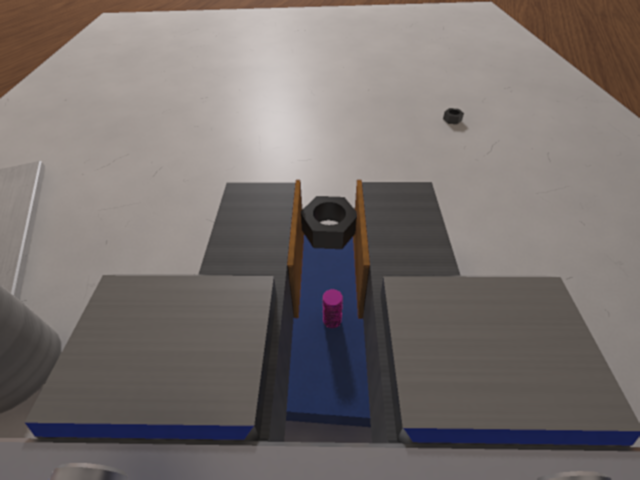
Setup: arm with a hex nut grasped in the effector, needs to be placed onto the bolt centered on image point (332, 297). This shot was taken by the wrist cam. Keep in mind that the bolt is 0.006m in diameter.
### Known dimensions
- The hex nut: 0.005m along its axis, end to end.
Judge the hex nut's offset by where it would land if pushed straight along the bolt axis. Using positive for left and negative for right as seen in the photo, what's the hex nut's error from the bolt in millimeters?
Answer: +1.1 mm
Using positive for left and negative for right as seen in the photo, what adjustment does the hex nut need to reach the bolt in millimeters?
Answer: -1.1 mm
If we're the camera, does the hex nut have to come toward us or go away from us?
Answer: away from us
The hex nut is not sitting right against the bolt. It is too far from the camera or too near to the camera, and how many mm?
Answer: Too near to the camera, by 10.2 mm.
